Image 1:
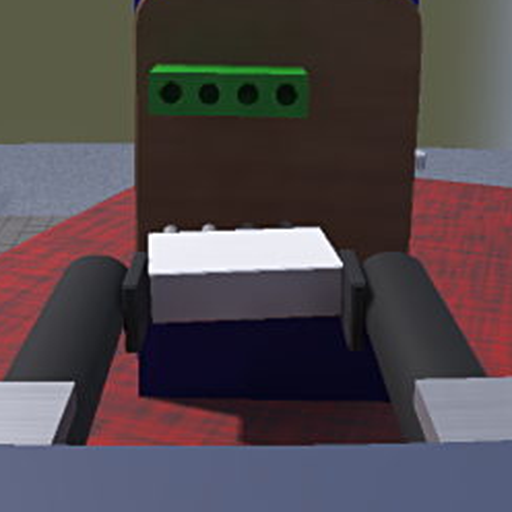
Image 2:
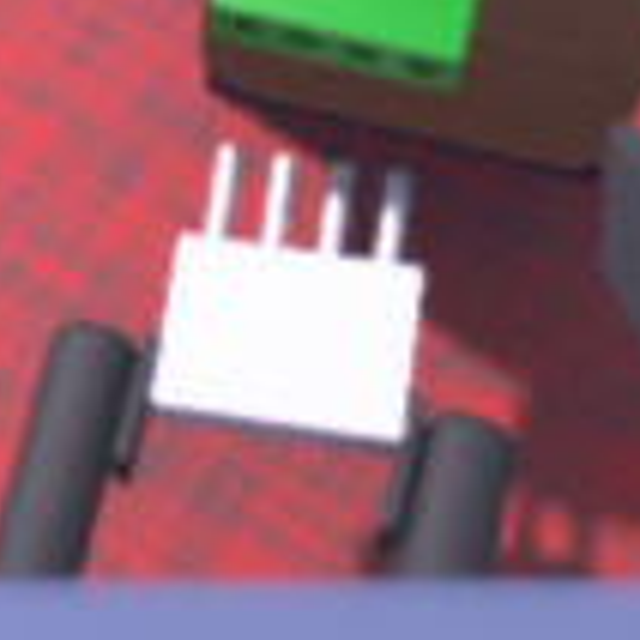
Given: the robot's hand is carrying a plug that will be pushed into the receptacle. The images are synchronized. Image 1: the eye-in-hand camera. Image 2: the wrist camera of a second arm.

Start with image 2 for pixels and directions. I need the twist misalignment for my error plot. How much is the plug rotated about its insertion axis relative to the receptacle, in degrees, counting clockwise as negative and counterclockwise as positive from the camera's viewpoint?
2°
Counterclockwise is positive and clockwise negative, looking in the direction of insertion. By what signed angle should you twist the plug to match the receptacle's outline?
-2°
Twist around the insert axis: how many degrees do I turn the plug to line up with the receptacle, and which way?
2°, clockwise
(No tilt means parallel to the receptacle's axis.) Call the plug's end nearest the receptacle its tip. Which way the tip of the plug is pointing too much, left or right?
It points too much to the left.
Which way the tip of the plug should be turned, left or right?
It should be turned to the right.
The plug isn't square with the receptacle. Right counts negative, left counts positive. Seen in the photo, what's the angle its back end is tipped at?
-6°
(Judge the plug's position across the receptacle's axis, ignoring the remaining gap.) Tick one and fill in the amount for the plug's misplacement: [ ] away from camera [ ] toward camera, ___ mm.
Away from camera, 28.3 mm
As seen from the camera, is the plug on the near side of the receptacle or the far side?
far
